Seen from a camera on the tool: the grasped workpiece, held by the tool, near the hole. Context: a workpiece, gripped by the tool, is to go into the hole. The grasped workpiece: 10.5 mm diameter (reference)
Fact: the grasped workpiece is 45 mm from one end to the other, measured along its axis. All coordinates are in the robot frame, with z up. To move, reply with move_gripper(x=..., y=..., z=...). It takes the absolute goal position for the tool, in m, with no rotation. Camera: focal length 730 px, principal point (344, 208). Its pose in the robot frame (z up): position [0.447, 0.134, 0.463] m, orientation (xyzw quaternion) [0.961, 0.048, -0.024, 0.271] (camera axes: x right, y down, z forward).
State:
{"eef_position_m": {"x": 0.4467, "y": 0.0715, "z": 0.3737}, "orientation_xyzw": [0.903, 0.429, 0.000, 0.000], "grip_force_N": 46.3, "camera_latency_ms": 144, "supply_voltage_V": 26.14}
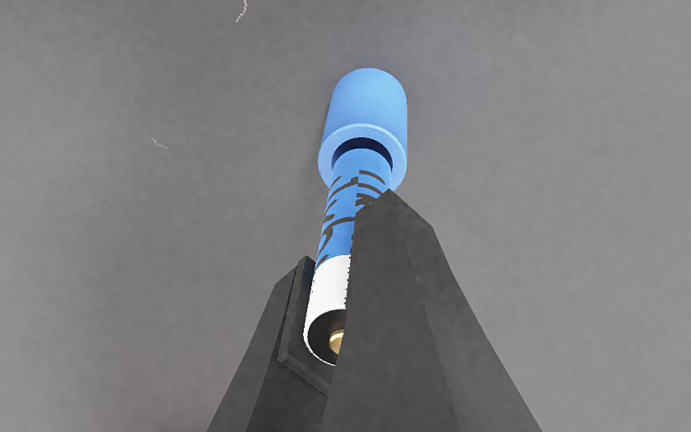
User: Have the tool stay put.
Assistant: move_gripper(x=0.4467, y=0.0715, z=0.3737)
